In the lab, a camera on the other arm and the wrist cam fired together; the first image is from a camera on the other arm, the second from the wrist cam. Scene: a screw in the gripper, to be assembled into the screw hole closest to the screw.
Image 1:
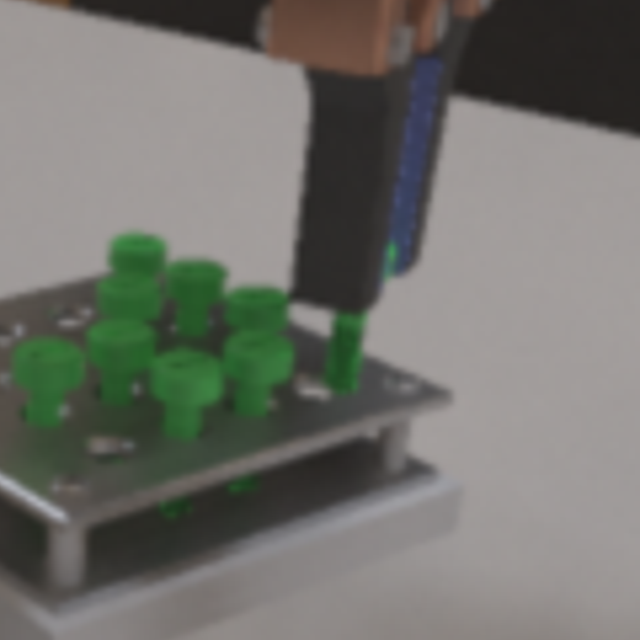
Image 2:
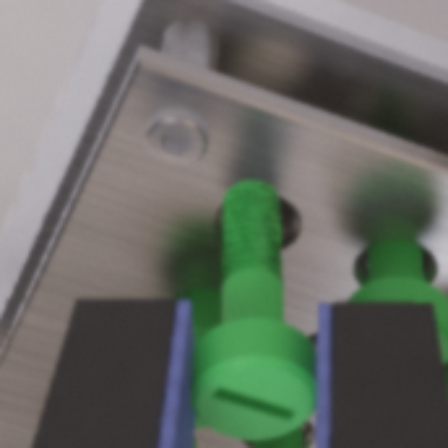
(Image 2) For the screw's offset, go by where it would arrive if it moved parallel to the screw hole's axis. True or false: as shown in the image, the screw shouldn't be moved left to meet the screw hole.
True

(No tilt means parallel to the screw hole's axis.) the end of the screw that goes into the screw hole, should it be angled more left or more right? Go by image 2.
right

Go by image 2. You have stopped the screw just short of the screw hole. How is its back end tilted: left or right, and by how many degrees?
Right, 3.8°

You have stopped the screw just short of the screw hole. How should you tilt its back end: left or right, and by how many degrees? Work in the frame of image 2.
Left, 3.8°

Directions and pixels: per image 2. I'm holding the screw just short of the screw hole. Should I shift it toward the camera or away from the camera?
I should shift it away from the camera.

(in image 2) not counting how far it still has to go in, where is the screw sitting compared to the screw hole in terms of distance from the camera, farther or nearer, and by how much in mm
nearer, 3.0 mm
